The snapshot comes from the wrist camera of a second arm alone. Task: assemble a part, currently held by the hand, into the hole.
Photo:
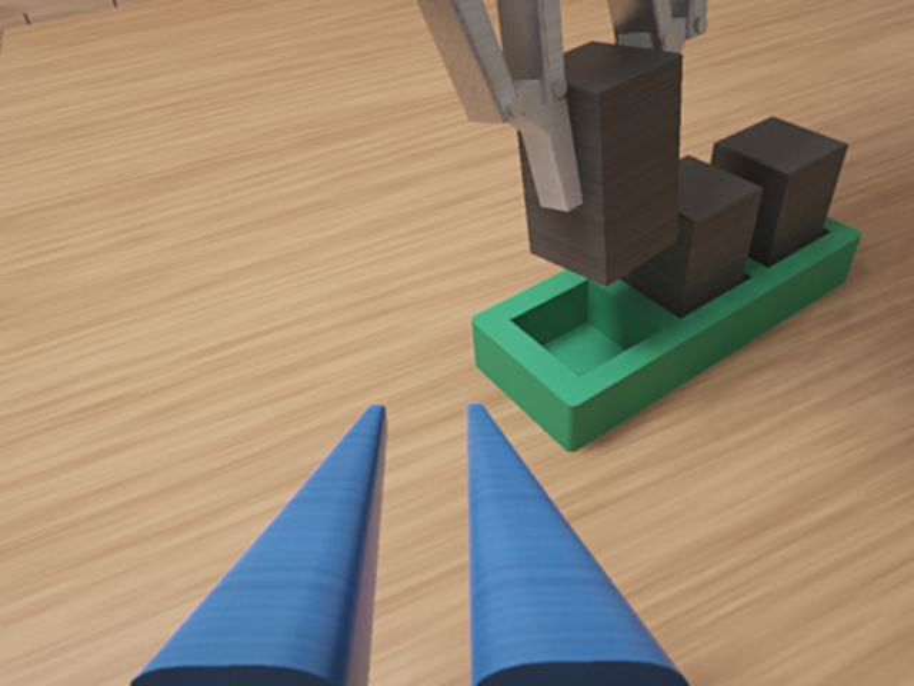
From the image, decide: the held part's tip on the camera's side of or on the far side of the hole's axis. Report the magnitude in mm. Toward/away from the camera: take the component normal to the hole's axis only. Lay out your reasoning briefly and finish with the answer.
Lower end at [602, 248], hole at [584, 324]
Gap along the axis ≈ 31.8 mm
Pushed straight in, it lands at [597, 323]
Its miss has a component of 1.9 px away from the camera
Scale that way ≈ 1.82 px/mm
Offset = 1.9 / 1.82 = 1.0 mm
Answer: 1.0 mm to the far side
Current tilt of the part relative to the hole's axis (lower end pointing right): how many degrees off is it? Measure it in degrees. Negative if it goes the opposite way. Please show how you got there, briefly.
Lower end at [602, 248]
50 mm back along its center line: [596, 96]
If it were straight, that would be at [612, 100]
The difference has a component of 15.9 px left
At about 3.61 px/mm, that's 15.9 / 3.61 = 4.4 mm
Its top leans asin(4.4 / 50) = 5° that way, so its lower end points right
Answer: 5
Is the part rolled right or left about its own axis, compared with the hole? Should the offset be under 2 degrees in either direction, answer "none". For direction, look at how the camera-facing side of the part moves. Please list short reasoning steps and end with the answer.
Across its lower end, its midline runs from [566, 234] to [641, 264]
Matched to the hole, that would run from [569, 233] to [638, 266]
So it's rolled about 5° right
Answer: right
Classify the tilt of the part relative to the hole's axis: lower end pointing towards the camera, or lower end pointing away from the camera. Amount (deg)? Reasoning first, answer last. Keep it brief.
Lower end at [602, 248]
50 mm back along its center line: [596, 96]
If it were straight, that would be at [612, 100]
The difference has a component of 4.8 px away from the camera
At about 1.48 px/mm, that's 4.8 / 1.48 = 3.2 mm
Its top leans asin(3.2 / 50) = 4° that way, so its lower end points towards the camera
Answer: 4 degrees towards
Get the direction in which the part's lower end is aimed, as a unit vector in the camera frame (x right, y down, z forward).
[0.16, 0.79, 0.60]
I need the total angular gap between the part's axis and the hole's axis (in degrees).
6
